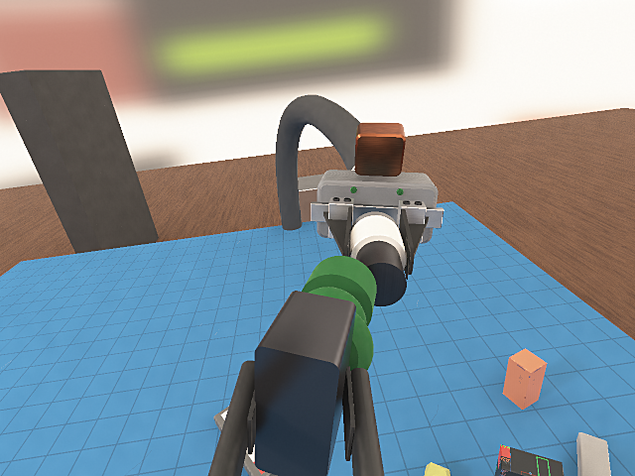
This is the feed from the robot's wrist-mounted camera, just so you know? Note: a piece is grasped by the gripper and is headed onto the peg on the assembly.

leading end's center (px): (342, 286)
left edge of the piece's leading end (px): (310, 284)
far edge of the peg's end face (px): (381, 306)
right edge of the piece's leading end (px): (376, 287)
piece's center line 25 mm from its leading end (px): (332, 314)
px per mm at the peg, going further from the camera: 1.8
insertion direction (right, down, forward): [0.10, -0.38, 0.92]
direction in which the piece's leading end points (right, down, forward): [0.24, -0.35, 0.90]
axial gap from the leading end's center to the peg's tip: 2.4 mm
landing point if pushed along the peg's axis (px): (343, 283)
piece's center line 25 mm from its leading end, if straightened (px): (340, 316)

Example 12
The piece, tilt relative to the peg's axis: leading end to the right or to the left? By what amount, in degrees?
right, 8°

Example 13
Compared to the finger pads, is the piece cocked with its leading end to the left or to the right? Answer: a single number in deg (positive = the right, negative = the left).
13

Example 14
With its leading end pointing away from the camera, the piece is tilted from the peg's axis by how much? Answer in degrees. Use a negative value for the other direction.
1

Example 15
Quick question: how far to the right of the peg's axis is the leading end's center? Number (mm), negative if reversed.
-18.2

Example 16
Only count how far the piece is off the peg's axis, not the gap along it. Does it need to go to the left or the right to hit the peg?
right
